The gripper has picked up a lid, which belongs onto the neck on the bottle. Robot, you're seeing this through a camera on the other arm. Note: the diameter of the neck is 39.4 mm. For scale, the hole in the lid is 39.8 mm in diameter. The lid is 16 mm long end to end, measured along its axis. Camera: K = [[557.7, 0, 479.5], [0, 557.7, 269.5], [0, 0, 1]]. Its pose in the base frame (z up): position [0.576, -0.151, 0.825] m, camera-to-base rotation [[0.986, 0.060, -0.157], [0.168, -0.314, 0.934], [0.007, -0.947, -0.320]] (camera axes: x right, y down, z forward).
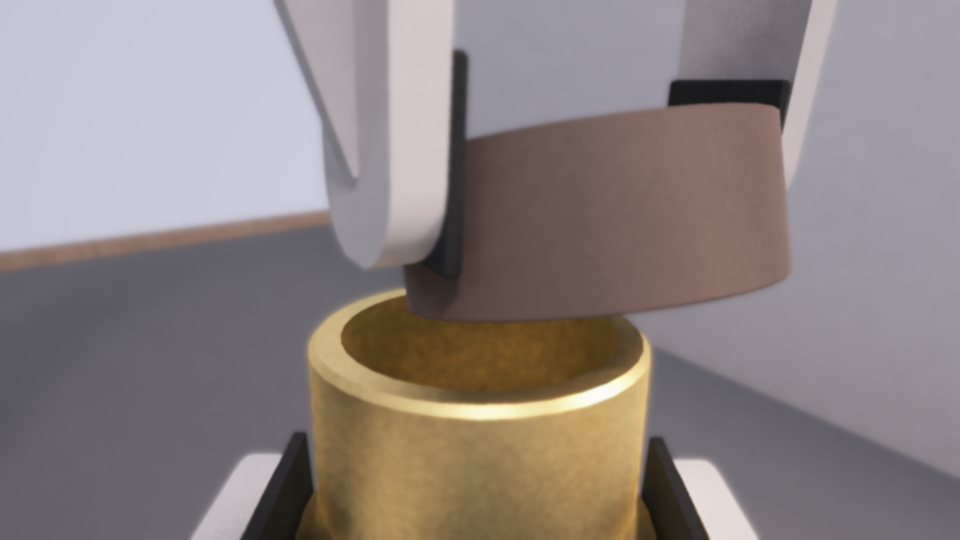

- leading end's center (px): x=587, y=285
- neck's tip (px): x=479, y=327
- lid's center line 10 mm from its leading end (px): x=578, y=201
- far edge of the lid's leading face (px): x=579, y=268
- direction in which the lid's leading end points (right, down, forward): [0.12, 0.99, 0.08]
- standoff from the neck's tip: 5 mm
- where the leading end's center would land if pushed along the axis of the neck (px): x=585, y=324
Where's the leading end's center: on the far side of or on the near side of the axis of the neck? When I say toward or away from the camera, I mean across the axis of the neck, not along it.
far side
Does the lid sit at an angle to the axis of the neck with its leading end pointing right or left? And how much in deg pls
right, 9°
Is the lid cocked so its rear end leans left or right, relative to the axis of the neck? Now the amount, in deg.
left, 9°
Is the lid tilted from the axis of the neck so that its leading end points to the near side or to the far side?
near side
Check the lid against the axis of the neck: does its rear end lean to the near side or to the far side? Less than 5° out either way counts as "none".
far side
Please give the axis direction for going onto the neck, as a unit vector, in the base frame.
[0.00, -0.06, -1.00]
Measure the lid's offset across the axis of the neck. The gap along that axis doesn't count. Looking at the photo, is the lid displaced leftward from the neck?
No
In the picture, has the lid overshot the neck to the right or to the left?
It has overshot to the right.
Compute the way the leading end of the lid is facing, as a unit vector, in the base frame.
[0.17, -0.22, -0.96]
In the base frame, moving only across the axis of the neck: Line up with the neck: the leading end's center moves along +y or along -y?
-y
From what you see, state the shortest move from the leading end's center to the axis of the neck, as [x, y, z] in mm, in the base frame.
[-12.4, -3.6, 0.2]
